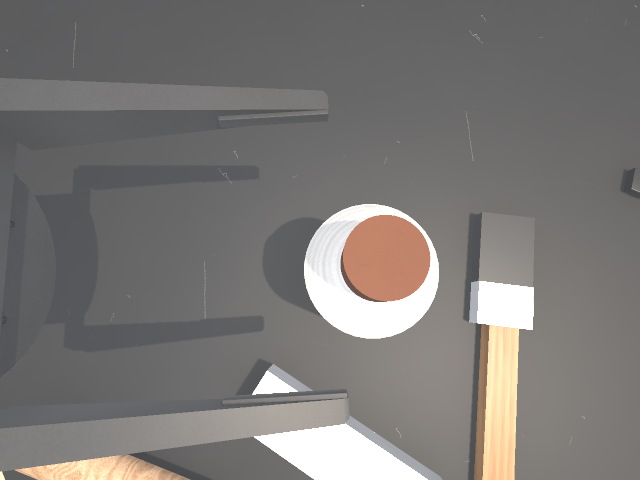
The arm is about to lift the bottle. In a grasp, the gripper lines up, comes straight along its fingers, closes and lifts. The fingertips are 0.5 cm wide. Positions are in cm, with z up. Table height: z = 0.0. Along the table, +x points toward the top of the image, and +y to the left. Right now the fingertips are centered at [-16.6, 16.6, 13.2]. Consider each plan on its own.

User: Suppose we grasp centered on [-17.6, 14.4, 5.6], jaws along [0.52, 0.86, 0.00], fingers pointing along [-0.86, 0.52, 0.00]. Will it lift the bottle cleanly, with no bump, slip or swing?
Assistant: Yes.

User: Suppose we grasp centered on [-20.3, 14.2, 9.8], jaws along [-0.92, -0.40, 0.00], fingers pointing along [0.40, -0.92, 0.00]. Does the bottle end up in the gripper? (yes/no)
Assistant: no

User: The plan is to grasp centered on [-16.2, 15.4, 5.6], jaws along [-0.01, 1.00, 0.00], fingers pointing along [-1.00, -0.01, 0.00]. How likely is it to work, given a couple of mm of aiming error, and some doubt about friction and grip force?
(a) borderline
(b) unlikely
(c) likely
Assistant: c

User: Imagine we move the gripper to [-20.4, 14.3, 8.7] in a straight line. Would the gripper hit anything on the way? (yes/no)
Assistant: yes

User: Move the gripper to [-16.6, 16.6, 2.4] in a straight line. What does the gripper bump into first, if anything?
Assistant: The table

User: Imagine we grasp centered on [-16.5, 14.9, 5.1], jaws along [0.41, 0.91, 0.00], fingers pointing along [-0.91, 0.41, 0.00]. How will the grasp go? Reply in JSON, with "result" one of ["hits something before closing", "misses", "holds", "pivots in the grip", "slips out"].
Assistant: {"result": "holds"}

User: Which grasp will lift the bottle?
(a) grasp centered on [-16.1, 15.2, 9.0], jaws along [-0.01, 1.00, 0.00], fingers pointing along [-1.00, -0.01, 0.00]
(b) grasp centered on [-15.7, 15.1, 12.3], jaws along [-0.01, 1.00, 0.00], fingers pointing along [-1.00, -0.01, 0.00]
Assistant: (a)

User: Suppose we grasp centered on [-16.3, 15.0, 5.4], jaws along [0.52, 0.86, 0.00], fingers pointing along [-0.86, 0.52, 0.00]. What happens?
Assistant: It's held firmly, and lifts cleanly.

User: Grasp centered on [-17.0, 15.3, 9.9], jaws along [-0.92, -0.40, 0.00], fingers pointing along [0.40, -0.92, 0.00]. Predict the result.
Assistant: It's held firmly, and lifts cleanly.
